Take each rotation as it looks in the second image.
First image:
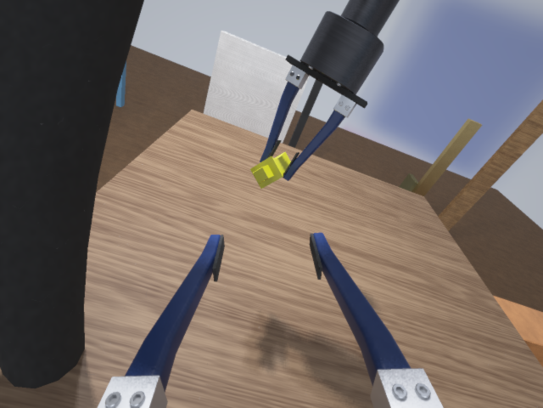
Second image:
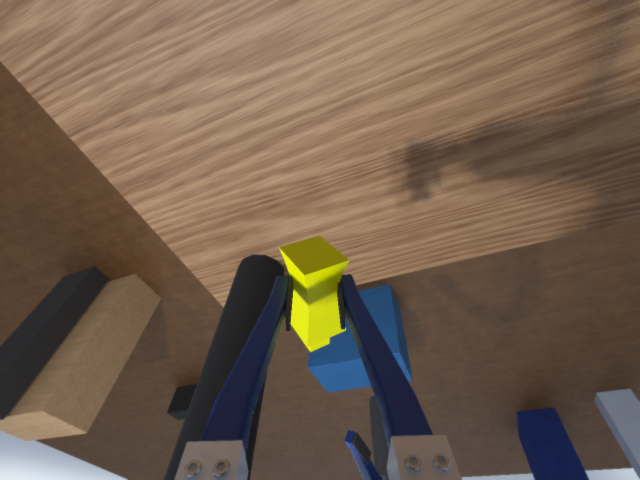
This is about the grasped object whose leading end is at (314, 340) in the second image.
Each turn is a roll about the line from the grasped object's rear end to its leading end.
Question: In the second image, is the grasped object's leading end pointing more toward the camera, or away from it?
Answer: Away
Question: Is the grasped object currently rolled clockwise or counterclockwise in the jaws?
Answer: Counterclockwise
